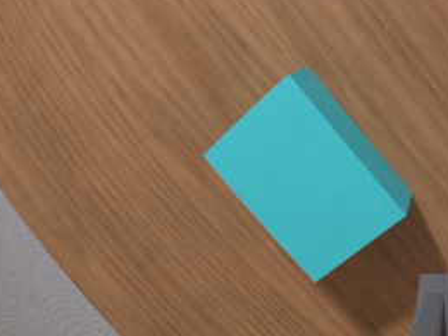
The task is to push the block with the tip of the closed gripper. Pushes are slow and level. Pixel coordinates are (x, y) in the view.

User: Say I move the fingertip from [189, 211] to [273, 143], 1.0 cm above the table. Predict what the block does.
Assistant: It slides, and turns clockwise by about 30° (seen from above).
